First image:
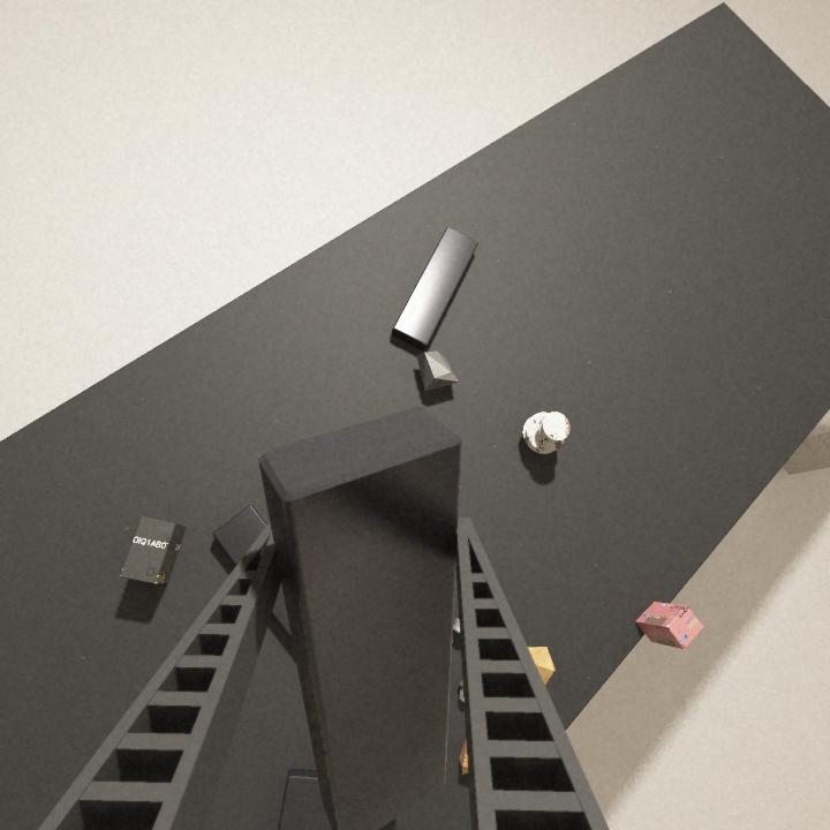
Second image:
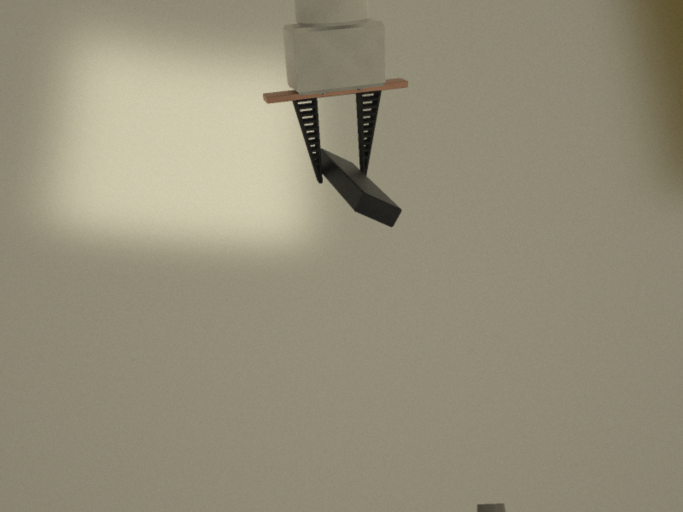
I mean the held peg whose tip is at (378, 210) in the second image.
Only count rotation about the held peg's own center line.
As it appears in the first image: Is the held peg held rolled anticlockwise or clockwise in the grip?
anticlockwise
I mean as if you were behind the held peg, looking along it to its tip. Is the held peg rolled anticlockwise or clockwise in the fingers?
anticlockwise
